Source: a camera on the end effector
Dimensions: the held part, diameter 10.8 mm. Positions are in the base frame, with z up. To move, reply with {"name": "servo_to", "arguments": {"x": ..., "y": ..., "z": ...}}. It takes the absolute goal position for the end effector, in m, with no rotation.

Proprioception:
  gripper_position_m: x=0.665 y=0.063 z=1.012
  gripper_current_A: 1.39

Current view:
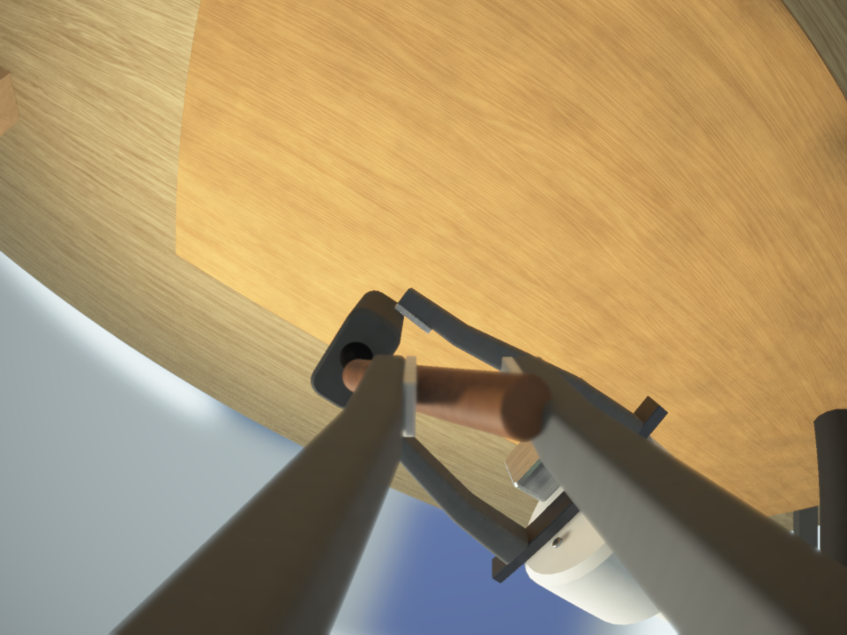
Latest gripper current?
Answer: 1.39 A
